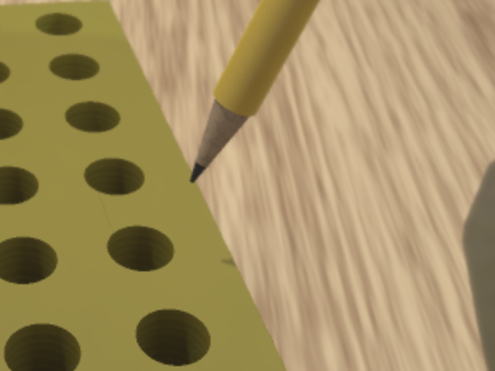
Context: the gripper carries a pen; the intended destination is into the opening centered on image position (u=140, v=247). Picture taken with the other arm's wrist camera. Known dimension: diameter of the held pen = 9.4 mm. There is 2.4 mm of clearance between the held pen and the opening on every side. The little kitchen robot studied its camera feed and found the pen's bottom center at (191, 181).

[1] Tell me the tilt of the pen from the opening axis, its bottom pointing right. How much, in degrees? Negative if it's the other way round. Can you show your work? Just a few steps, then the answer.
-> Bottom at (191, 181)
30 mm back along its center line: (257, 60)
If it were straight, that would be at (208, 52)
The difference has a component of 49.9 px right
At about 5.44 px/mm, that's 49.9 / 5.44 = 9.2 mm
Its rear end leans asin(9.2 / 30) = 18° that way, so its bottom points left
So: -18
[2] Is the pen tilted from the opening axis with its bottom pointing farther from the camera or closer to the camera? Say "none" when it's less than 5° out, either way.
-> none
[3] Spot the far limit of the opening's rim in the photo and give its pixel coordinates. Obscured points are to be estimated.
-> (143, 226)
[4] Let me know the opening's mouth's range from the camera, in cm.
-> 20.5 cm
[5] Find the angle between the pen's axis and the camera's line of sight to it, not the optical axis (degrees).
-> 59
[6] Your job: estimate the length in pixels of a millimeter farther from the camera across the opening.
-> 3.2
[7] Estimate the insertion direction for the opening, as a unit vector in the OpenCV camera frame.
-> [-0.05, 0.86, 0.51]
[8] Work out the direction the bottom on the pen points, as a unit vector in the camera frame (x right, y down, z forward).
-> [-0.36, 0.81, 0.46]
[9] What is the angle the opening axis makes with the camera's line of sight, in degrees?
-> 49
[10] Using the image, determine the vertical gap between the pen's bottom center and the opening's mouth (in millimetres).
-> 18.5
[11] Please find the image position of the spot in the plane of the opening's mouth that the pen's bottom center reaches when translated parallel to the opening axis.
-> (182, 251)
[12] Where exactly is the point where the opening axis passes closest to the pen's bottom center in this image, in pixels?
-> (147, 177)
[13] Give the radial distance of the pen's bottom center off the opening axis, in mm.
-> 8.9
